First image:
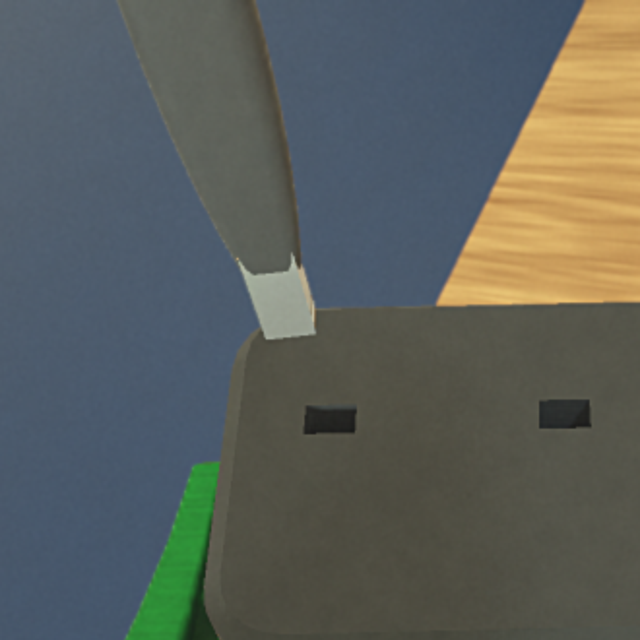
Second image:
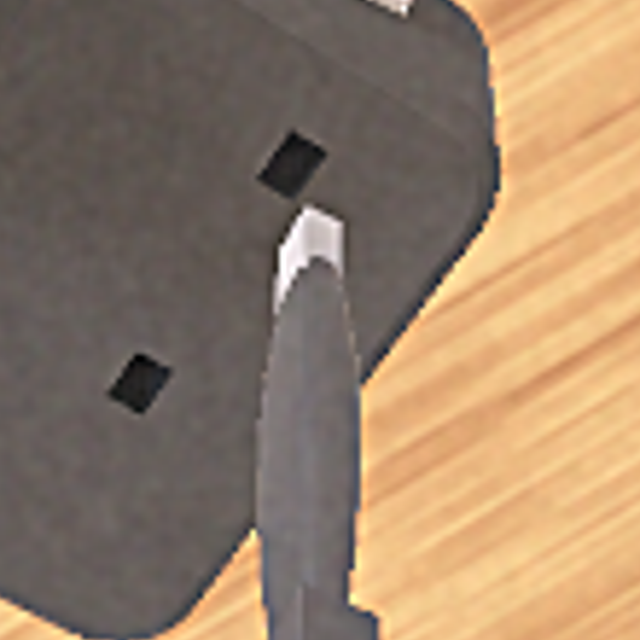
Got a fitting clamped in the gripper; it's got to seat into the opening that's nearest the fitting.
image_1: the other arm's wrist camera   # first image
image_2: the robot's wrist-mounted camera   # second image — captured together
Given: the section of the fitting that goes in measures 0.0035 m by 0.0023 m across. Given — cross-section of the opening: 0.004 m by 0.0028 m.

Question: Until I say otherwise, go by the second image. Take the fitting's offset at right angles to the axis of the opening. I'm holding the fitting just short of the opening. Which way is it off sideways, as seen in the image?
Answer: Right.

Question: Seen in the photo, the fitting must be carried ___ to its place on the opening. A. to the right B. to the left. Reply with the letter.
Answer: B

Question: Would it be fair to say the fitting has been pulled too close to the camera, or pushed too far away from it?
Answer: pulled

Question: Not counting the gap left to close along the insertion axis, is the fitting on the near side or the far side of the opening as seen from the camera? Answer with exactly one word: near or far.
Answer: near

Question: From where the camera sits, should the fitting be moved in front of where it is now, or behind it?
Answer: behind

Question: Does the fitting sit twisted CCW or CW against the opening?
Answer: It sits twisted 6° CCW.

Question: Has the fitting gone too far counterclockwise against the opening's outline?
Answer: Yes

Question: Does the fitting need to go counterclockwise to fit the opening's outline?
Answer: No

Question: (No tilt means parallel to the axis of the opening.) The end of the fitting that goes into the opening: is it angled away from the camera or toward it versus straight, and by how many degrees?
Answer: Away from the camera, 2°

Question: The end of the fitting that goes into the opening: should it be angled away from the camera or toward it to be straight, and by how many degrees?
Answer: Toward the camera, 2°

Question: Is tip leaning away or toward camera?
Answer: away
